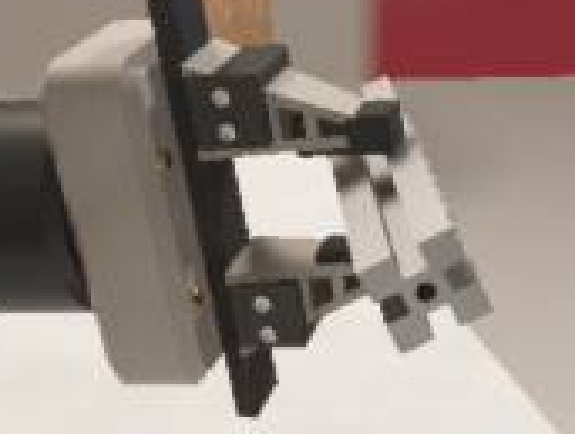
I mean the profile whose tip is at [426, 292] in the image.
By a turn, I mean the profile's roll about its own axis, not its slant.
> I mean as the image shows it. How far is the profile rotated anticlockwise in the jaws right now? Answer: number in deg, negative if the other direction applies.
+18
